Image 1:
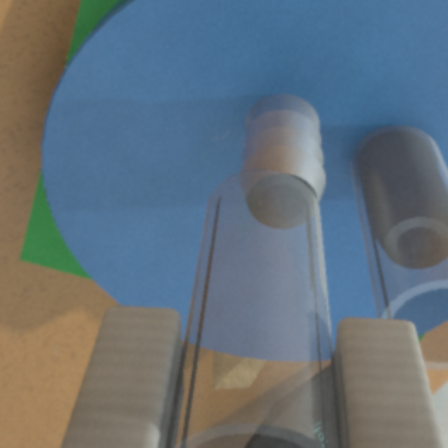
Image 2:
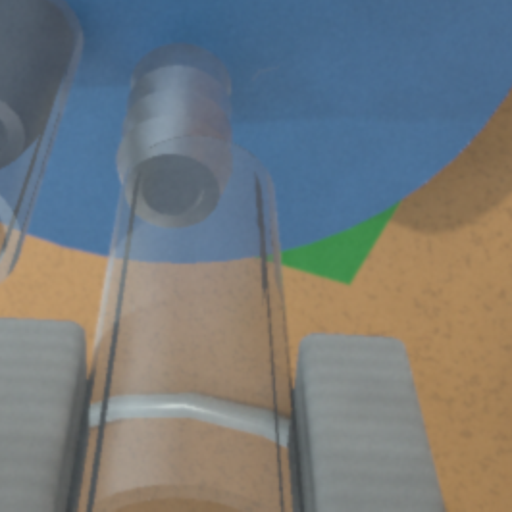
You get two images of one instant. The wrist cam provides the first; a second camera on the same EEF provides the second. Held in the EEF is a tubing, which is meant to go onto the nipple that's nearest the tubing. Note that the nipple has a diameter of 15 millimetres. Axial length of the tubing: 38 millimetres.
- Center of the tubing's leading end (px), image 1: (263, 213)
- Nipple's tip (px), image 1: (282, 202)
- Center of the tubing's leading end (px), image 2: (197, 196)
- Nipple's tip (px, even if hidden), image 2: (172, 192)
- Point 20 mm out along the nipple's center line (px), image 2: (160, 336)
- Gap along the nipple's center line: 1.7 mm
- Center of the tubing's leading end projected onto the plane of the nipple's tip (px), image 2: (198, 186)
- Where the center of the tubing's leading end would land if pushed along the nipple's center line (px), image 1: (263, 206)

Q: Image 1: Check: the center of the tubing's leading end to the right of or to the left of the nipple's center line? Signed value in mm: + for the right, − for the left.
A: -3.2

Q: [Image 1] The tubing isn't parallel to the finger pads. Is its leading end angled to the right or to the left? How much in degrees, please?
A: 0°

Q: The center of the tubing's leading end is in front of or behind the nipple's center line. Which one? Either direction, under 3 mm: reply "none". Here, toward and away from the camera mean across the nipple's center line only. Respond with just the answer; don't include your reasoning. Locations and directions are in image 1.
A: none
